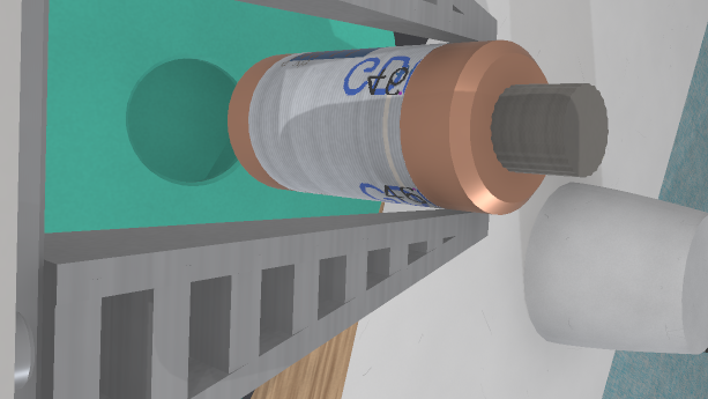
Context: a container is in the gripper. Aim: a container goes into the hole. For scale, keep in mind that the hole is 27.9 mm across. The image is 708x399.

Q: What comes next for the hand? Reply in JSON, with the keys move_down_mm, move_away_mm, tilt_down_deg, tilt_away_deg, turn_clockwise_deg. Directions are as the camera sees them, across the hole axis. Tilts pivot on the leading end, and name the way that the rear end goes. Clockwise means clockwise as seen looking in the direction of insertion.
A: {"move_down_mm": 0.2, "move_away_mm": 0.2, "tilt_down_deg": 0, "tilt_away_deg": 0, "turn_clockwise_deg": 0}
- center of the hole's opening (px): [196, 120]
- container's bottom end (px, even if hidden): [285, 122]
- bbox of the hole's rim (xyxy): [130, 58, 252, 181]
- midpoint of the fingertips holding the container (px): [481, 128]
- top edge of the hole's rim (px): [196, 58]
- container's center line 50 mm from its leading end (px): [484, 127]
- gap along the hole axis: 32.4 mm
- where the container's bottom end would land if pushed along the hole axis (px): [195, 119]
